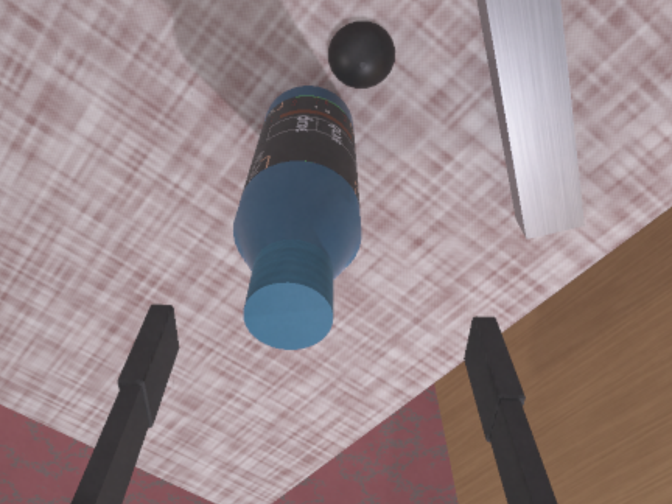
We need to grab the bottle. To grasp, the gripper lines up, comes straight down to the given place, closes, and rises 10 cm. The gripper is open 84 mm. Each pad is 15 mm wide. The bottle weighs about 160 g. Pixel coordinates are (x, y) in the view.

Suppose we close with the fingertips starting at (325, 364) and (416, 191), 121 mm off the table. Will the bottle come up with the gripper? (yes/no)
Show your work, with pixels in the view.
Way in: clear.
Between the pads: nothing. They close 5 mm to the side of it.
Answer: no
